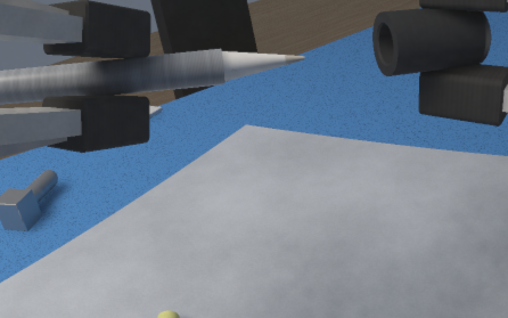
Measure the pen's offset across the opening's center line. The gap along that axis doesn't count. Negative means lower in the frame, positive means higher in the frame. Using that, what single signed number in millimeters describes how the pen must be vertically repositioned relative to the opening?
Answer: +1.2 mm
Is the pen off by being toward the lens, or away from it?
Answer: Away from the lens, 10.5 mm.
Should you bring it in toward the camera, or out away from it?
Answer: In toward the camera
